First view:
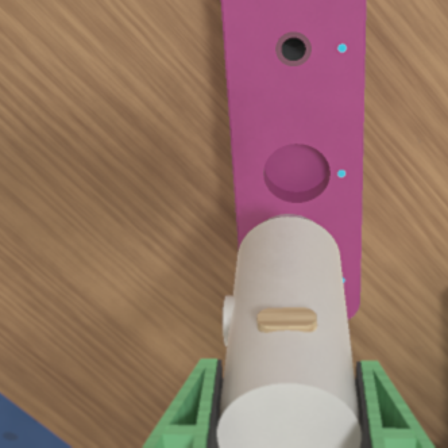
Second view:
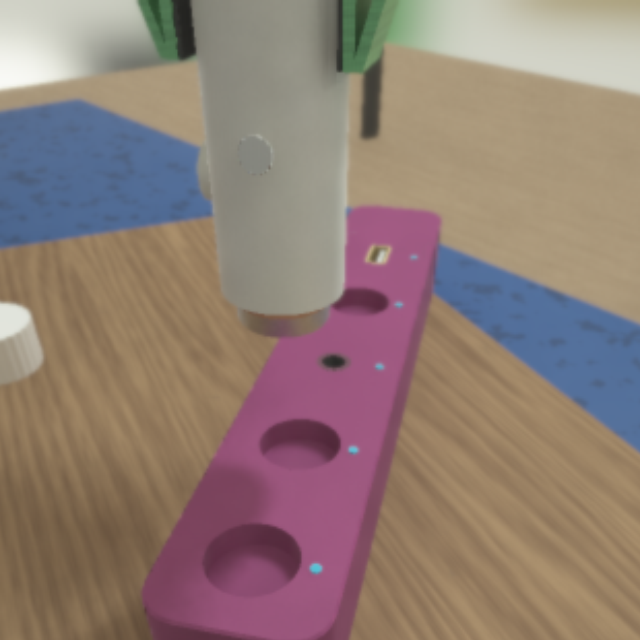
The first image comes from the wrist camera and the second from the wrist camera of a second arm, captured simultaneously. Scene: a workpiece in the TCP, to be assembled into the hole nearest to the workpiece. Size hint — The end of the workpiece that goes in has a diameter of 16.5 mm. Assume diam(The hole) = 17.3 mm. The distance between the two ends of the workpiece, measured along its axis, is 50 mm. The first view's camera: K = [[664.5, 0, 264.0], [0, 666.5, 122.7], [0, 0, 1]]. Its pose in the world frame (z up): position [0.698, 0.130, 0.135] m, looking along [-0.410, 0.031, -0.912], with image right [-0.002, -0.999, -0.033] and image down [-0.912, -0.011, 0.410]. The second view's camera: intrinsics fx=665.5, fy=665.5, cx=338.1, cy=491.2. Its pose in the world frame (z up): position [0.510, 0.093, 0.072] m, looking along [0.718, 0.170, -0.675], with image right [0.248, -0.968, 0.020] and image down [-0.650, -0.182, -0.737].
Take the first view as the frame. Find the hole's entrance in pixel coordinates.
(296, 174)
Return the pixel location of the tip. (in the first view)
(288, 244)
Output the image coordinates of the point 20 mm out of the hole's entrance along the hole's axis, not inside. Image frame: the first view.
(297, 215)
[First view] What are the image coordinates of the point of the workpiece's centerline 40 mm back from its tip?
(288, 386)
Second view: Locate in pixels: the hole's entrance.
(300, 443)
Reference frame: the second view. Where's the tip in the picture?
(284, 316)
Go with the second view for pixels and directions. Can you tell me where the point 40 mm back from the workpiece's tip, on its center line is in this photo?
(274, 55)
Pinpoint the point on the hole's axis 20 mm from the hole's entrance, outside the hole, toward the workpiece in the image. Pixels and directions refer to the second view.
(298, 361)
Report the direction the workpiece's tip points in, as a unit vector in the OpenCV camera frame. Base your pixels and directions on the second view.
[-0.02, 0.74, 0.68]
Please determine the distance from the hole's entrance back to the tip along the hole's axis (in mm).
30 mm
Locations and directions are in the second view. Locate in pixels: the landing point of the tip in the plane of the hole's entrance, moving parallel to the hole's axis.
(288, 445)
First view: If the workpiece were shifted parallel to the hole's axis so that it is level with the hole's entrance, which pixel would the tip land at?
(288, 178)
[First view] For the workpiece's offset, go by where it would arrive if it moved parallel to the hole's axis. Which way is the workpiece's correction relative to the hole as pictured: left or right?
Right
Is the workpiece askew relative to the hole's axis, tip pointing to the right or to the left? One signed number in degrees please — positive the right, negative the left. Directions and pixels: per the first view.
0
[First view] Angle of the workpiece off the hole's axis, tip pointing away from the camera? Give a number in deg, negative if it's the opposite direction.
0
